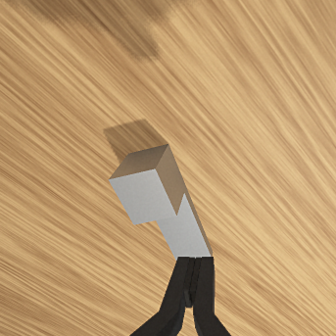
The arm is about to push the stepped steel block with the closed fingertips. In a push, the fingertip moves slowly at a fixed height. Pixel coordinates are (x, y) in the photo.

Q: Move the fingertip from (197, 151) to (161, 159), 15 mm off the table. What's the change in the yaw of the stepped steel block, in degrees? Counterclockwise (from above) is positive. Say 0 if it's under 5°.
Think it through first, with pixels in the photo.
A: In the photo, it goes mostly left.
The center of mass is at (162, 199).
The push's line passes above the center of mass.
Pushing left, above the center of mass, turns it counterclockwise.
Answer: 17
